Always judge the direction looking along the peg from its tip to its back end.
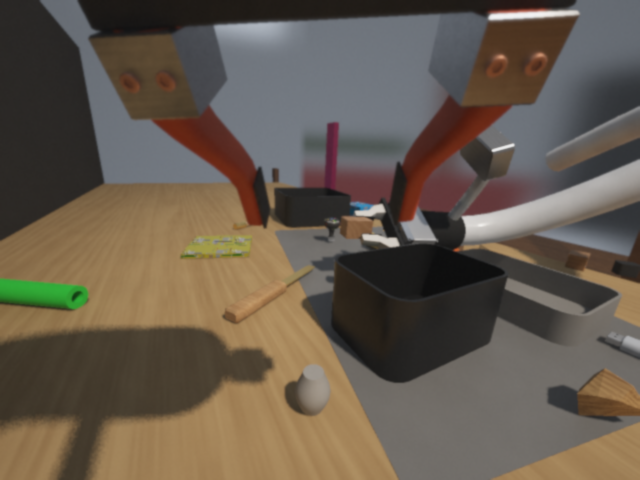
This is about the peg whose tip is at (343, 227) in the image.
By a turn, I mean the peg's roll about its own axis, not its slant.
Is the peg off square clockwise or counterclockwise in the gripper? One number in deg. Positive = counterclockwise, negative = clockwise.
+30.8
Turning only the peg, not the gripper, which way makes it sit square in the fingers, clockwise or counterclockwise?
Clockwise
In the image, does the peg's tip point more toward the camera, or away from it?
Toward
